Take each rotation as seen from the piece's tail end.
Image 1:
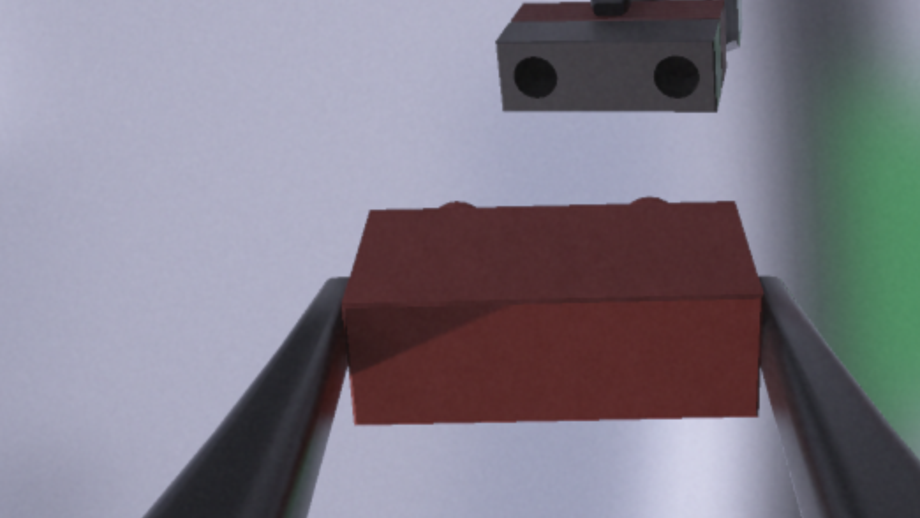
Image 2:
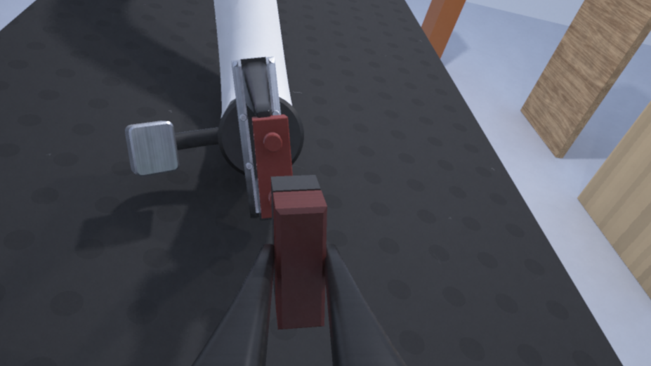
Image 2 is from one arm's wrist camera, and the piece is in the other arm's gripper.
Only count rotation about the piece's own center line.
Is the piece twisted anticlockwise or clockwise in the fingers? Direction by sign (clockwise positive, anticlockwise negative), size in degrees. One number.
-1
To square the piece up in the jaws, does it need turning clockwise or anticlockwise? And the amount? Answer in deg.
1° clockwise
